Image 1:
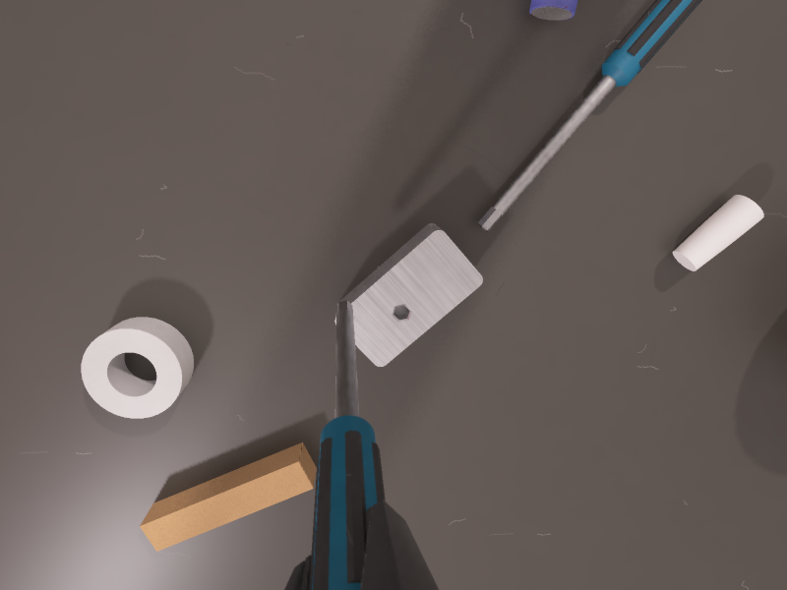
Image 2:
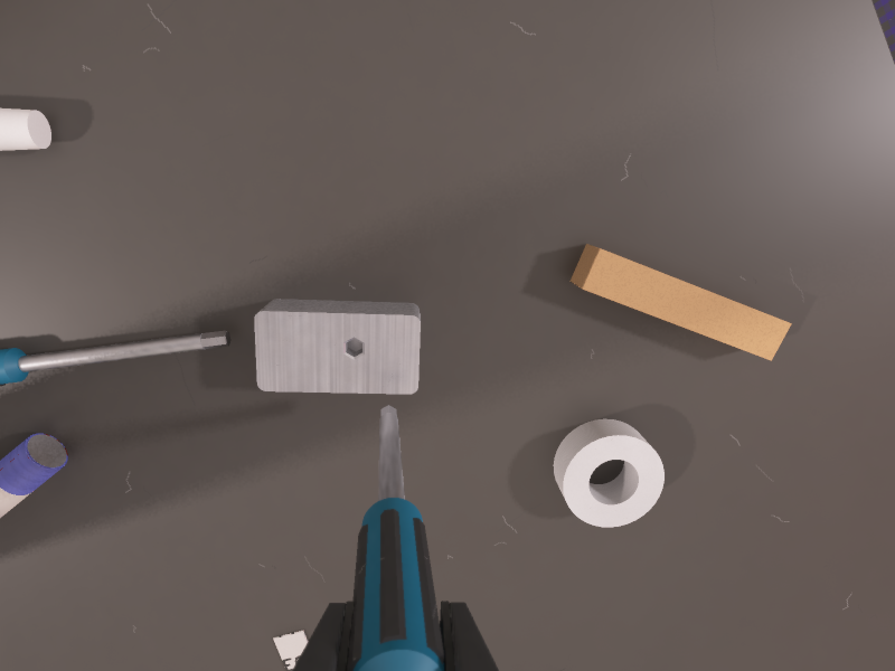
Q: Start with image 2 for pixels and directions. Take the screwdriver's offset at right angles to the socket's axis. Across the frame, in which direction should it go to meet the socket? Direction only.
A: left
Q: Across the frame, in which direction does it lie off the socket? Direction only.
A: right
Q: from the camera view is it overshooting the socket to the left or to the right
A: to the right
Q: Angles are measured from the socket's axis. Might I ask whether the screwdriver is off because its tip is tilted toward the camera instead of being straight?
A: No
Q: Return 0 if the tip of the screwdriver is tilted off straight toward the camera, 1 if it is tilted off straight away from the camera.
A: 1
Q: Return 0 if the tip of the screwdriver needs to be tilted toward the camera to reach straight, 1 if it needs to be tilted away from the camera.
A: 0
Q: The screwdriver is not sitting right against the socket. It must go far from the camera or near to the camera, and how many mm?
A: Near to the camera, by 19.0 mm.
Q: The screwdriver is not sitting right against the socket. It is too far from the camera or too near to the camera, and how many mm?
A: Too far from the camera, by 19.0 mm.
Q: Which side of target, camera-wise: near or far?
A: Far.
